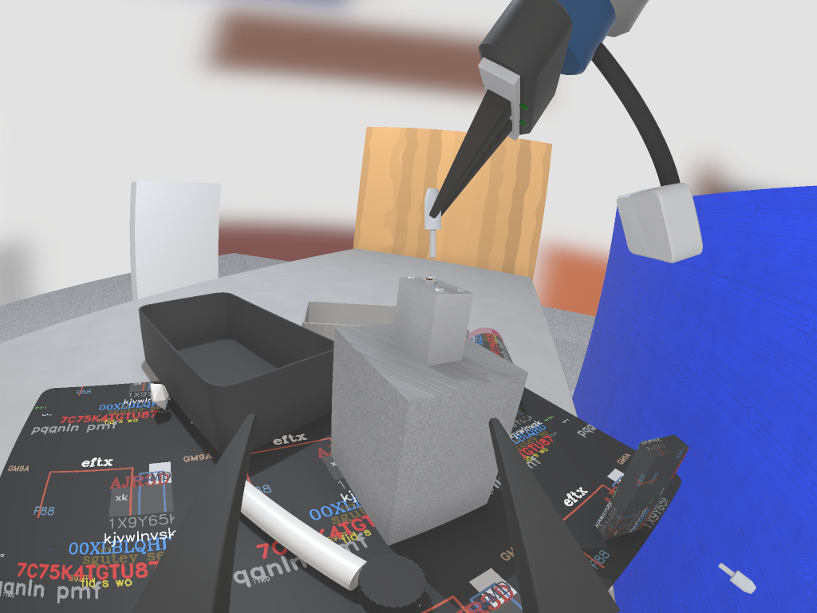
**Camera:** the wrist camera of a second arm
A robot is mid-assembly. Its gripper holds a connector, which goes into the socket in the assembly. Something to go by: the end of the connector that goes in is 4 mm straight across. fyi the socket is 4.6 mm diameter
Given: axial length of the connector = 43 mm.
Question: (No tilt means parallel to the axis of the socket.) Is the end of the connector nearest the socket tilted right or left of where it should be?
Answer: right
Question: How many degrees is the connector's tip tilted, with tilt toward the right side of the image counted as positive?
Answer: 7°
